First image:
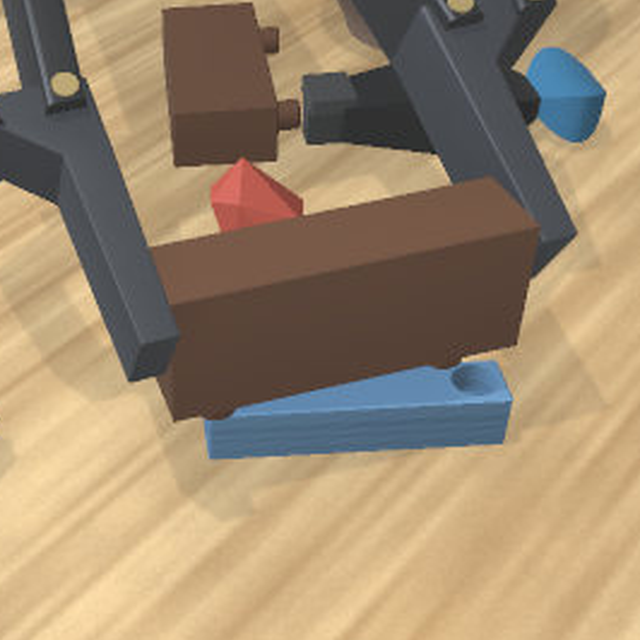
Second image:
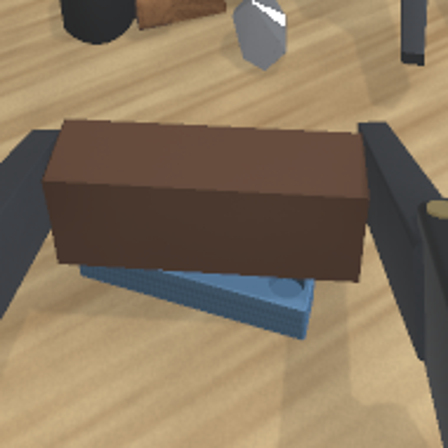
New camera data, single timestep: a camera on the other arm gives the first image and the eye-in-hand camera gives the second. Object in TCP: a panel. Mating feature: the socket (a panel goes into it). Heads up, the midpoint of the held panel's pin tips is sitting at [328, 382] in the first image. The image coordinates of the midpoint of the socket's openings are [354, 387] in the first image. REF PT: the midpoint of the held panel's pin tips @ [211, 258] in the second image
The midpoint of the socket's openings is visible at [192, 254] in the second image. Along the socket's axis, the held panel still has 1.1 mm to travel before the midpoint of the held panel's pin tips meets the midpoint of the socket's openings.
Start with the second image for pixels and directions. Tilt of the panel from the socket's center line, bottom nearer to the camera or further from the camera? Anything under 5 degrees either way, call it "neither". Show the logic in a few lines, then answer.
Bottom at [211, 258]
30 mm back along its center line: [207, 162]
If it were straight, that would be at [205, 163]
The difference has a component of 1.1 px further from the camera
At about 4.22 px/mm, that's 1.1 / 4.22 = 0.3 mm
Its tail end leans asin(0.3 / 30) = 1° that way, so its bottom points nearer to the camera
Final answer: neither
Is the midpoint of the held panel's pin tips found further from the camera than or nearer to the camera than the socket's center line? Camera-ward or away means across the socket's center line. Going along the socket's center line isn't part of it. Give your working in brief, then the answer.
The second image: bottom at [211, 258], socket at [192, 254]
The first image: bottom at [328, 382], socket at [354, 387]
Let g be the gap along the axis, d the offset away from the second image's camera, and s the offset to the right in the second image
s ≈ 3.9 mm
In the second image it looks -1.3 mm out along the axis: 0.55 g + 0.83 d - 0.02 s = -1.3
In the first image it looks 0.4 mm out along the axis: 0.74 g - 0.54 d - 0.41 s = 0.4
Solving: g = 1.1 mm, d = -2.2 mm
Final answer: Nearer
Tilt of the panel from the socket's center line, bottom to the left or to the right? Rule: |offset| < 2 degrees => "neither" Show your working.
Bottom at [211, 258]
30 mm back along its center line: [207, 162]
If it were straight, that would be at [205, 163]
The difference has a component of 2.1 px to the right
At about 5.11 px/mm, that's 2.1 / 5.11 = 0.4 mm
Its tail end leans asin(0.4 / 30) = 1° that way, so its bottom points to the left
Final answer: neither
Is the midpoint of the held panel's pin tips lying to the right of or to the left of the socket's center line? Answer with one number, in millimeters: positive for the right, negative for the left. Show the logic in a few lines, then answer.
Bottom at [211, 258], socket at [192, 254]
Gap along the axis ≈ 1.1 mm
Pushed straight in, it lands at [211, 261]
Its miss has a component of 18.1 px to the right
Scale that way ≈ 4.59 px/mm
Offset = 18.1 / 4.59 = 3.9 mm
Final answer: +3.9
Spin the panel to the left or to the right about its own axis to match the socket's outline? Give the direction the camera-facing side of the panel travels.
Left
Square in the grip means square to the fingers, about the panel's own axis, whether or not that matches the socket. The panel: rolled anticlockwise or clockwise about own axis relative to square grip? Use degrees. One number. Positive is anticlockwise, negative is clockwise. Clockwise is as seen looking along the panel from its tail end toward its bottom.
-4
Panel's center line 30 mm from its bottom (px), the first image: [337, 246]
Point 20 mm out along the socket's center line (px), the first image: [362, 299]
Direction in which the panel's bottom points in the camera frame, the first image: [0.10, 0.78, 0.62]
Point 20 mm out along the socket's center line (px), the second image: [187, 193]
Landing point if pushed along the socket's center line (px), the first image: [328, 386]
